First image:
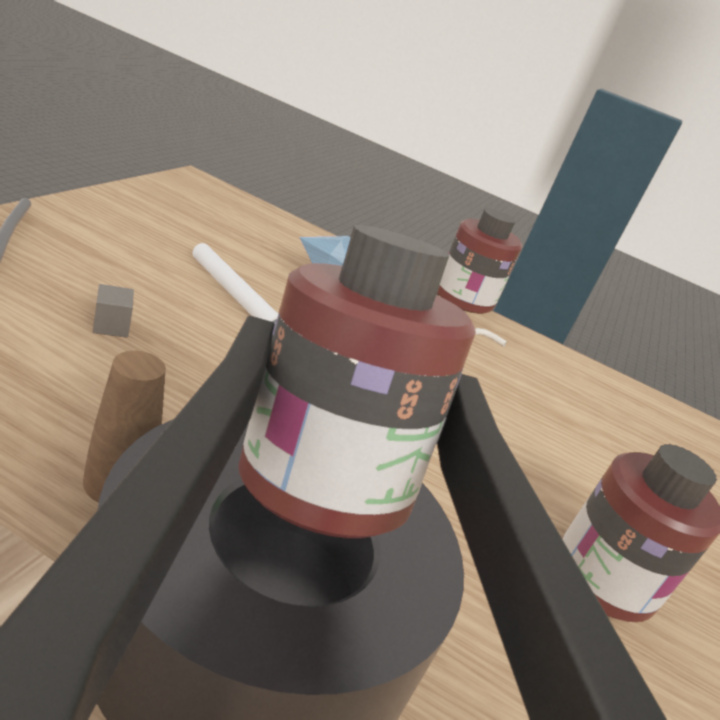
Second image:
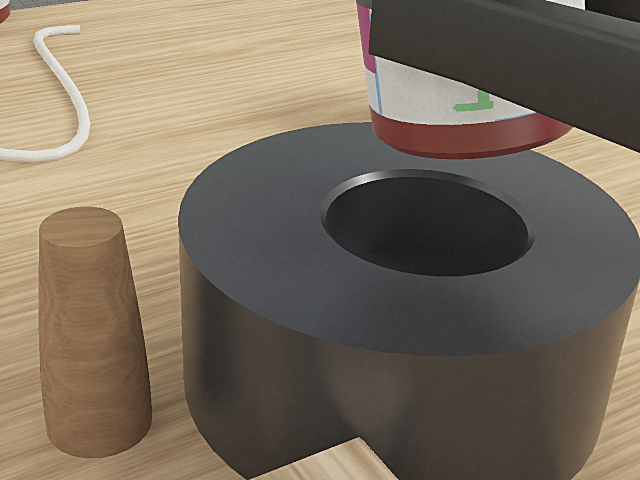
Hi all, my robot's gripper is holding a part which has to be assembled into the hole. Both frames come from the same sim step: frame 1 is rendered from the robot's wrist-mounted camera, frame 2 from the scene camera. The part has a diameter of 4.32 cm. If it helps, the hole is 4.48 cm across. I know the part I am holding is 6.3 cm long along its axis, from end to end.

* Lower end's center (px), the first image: [324, 488]
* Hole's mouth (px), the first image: [297, 532]
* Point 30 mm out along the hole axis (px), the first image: [328, 449]
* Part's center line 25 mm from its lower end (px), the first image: [353, 396]
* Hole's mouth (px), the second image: [427, 217]
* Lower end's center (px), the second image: [478, 124]
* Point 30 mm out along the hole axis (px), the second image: [442, 90]
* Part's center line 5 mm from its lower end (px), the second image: [476, 100]
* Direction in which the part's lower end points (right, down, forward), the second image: [0.14, 0.90, 0.42]
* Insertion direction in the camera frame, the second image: [-0.05, 0.86, 0.51]
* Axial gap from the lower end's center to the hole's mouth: 0.0245 m
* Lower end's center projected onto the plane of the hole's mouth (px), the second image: [463, 227]
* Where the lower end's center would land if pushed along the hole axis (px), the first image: [298, 556]

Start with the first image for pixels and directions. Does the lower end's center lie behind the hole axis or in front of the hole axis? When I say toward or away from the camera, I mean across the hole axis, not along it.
In front

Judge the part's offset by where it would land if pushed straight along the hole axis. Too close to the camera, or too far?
Too close.

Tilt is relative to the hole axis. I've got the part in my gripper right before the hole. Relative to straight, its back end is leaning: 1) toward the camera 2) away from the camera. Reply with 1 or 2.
2

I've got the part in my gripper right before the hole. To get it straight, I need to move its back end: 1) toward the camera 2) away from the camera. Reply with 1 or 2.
1

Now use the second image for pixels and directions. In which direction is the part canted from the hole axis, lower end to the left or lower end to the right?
Right

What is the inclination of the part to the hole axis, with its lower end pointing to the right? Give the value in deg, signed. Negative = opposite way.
11.7
